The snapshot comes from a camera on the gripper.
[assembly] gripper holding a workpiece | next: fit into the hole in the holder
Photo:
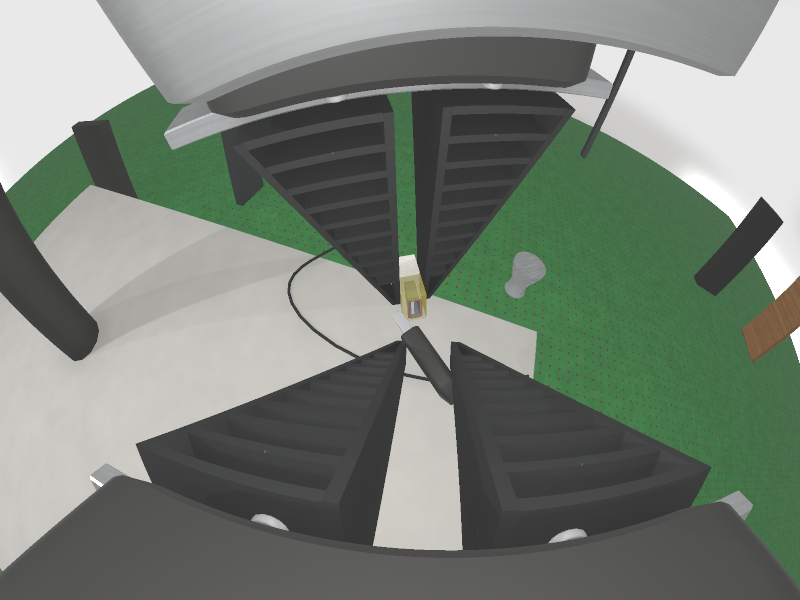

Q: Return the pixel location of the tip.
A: (398, 317)
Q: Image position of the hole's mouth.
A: (414, 309)
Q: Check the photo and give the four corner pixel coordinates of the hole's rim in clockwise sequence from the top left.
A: (409, 302), (420, 300), (420, 315), (410, 317)
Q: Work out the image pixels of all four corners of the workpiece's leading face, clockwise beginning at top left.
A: (391, 314), (400, 309), (405, 320), (398, 325)
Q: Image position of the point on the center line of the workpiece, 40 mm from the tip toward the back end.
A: (447, 387)
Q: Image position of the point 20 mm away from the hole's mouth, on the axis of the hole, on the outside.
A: (424, 346)
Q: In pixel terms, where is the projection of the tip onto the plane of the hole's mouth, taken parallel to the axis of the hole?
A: (398, 314)
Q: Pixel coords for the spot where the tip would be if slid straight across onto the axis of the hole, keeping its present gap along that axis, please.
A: (415, 312)
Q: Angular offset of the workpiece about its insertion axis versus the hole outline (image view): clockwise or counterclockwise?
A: counterclockwise
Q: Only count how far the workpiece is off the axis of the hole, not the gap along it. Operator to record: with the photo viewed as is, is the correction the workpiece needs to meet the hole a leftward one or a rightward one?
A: Rightward
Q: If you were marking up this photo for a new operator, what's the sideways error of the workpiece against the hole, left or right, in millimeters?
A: Left, 8 mm
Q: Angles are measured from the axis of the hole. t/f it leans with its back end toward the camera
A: false
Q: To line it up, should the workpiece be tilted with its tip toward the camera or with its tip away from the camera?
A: Tilt it 4° with its tip away from the camera.
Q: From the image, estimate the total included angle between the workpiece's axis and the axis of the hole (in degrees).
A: 20 degrees
